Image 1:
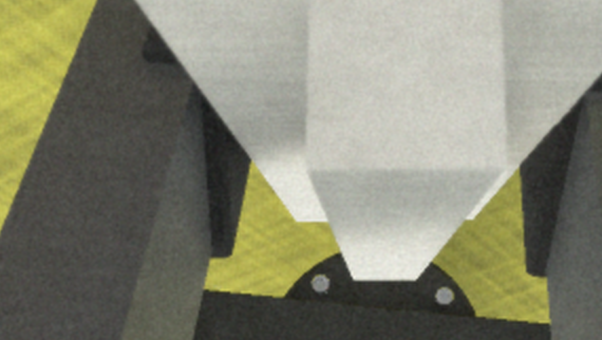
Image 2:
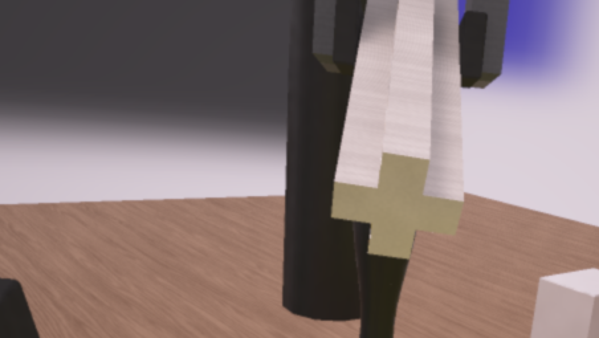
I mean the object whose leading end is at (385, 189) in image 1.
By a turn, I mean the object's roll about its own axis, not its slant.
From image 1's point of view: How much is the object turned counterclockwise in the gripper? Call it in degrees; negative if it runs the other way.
4
